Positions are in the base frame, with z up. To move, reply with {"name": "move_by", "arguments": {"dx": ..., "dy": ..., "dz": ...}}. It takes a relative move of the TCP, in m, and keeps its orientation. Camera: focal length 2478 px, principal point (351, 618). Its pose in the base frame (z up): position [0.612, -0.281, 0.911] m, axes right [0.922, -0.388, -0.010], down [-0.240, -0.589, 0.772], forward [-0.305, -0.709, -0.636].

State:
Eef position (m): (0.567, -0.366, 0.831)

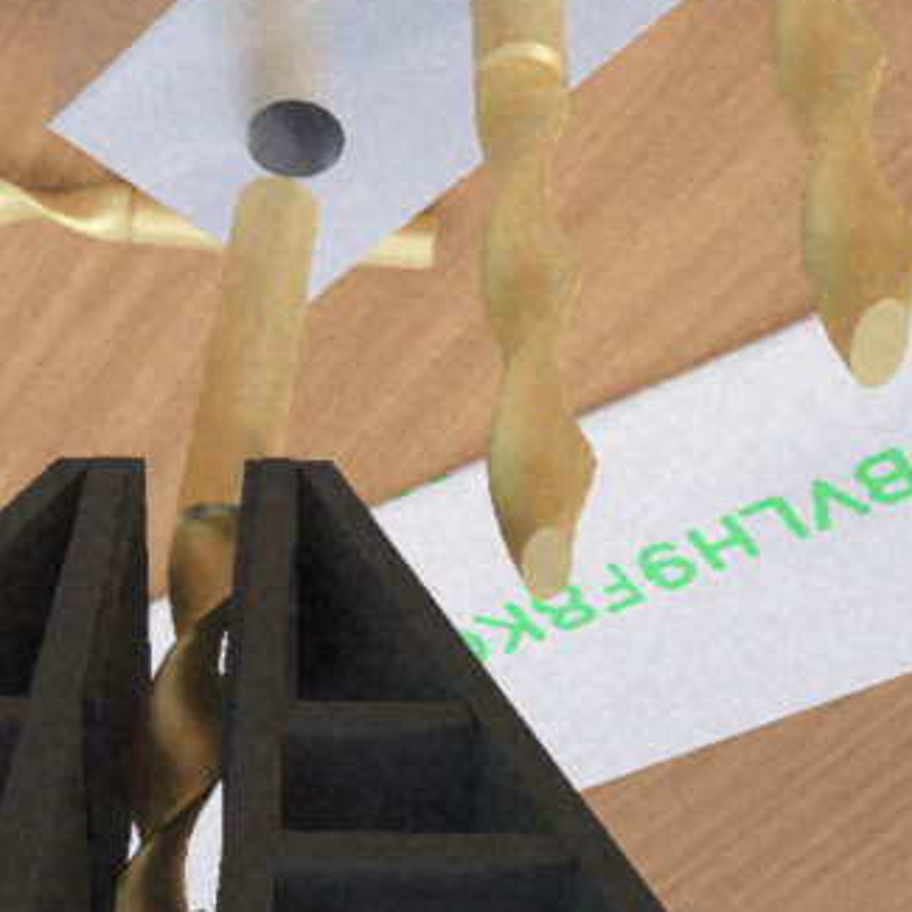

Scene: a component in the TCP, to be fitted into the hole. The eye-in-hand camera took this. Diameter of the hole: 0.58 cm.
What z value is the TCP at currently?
0.831

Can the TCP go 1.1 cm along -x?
{"name": "move_by", "arguments": {"dx": -0.011, "dy": 0.000, "dz": 0.000}}

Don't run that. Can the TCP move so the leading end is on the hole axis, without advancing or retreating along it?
{"name": "move_by", "arguments": {"dx": 0.002, "dy": 0.002, "dz": 0.000}}
